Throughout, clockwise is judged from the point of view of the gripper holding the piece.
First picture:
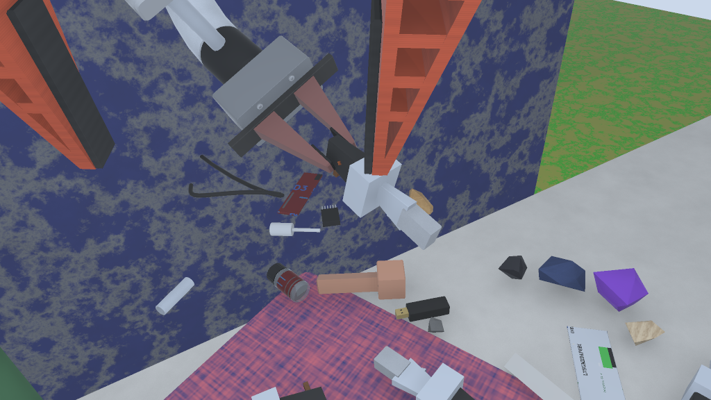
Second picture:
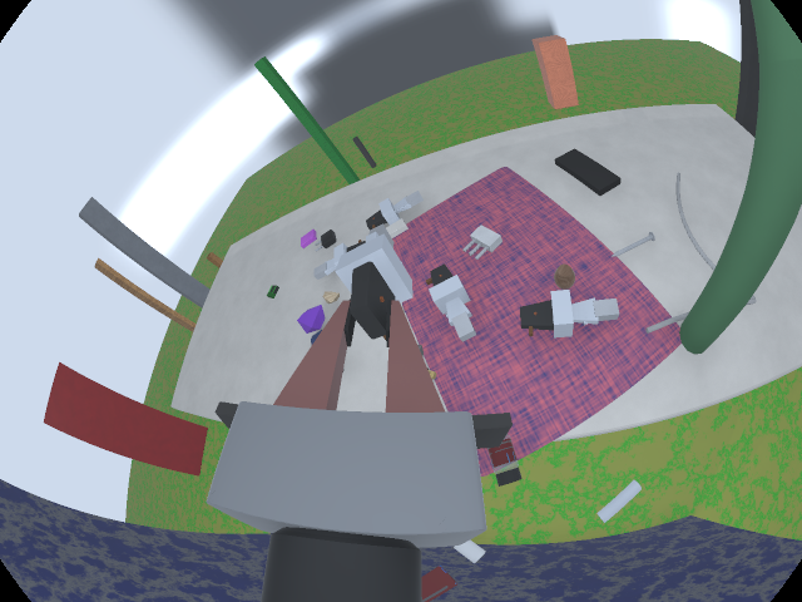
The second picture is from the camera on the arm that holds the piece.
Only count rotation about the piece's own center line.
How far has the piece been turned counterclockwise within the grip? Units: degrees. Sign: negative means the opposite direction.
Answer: 28
